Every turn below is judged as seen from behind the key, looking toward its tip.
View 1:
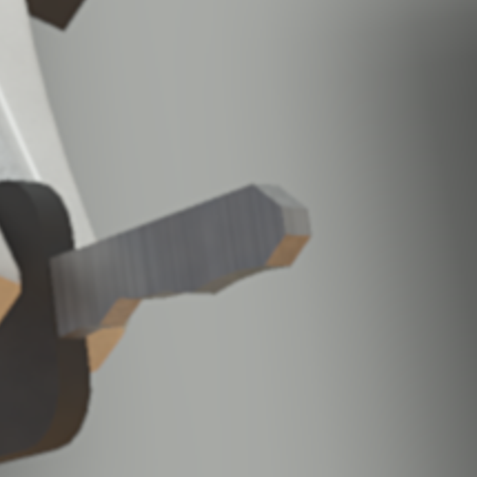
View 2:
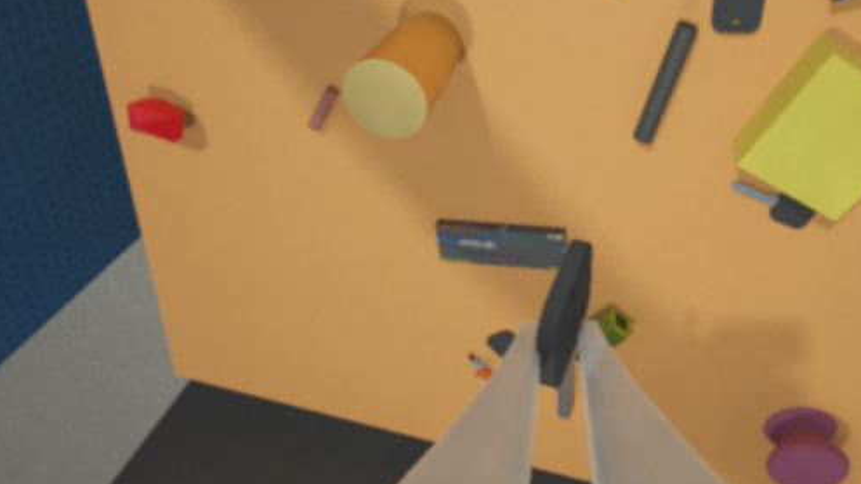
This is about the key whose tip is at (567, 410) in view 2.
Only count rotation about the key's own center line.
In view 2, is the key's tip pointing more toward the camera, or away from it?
Away
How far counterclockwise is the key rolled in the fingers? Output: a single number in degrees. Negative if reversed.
-18
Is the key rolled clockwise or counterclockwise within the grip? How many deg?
Clockwise, 18°
